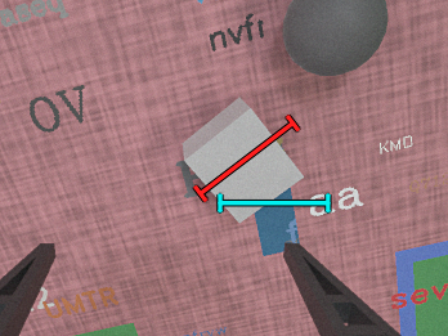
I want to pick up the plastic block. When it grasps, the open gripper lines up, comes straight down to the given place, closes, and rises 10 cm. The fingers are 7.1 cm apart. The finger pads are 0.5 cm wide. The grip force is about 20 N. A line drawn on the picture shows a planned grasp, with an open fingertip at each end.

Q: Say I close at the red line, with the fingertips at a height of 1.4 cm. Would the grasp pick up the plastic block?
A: Yes.
